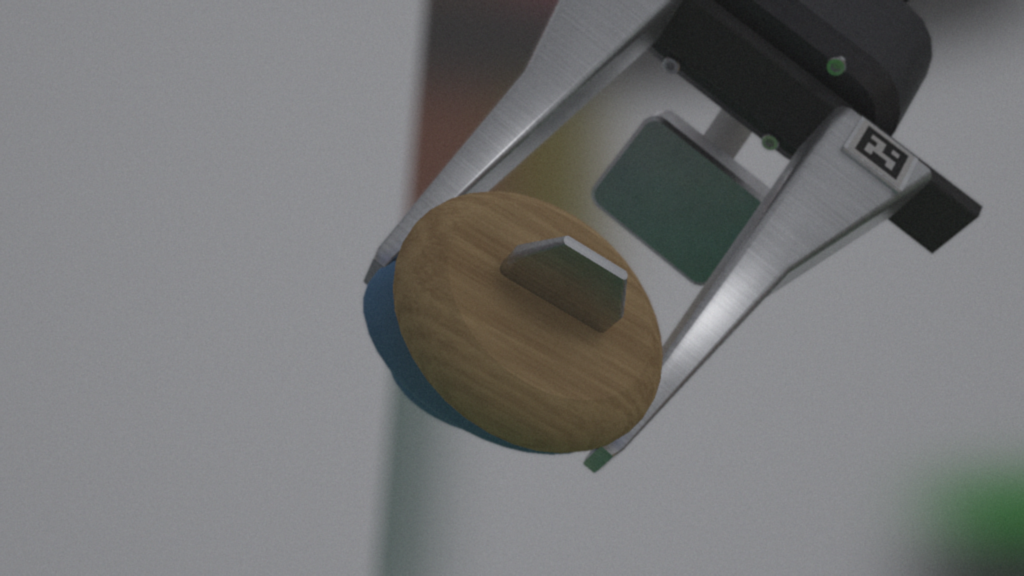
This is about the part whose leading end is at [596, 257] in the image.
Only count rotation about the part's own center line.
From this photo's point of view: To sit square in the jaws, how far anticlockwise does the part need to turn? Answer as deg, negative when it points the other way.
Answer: -18
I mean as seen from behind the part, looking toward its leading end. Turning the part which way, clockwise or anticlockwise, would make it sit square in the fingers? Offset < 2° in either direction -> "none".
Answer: Anticlockwise
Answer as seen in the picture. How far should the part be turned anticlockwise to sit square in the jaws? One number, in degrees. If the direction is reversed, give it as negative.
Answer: -18
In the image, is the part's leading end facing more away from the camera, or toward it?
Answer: Toward
